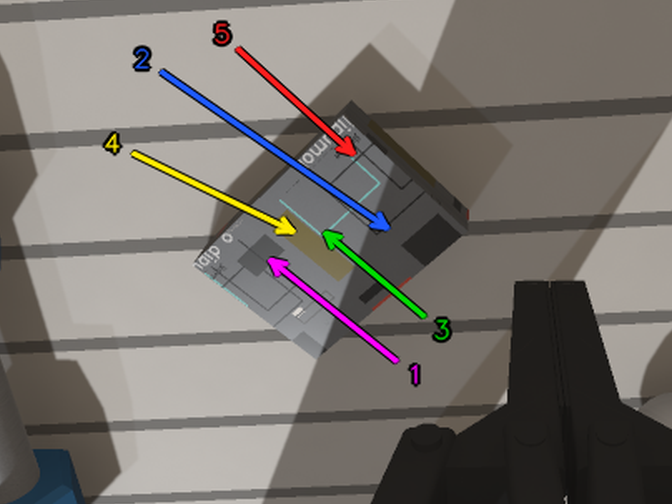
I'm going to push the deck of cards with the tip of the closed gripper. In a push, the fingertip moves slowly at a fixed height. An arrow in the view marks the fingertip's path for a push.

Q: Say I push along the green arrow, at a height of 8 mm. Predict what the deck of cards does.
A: It slides along with almost no turn.
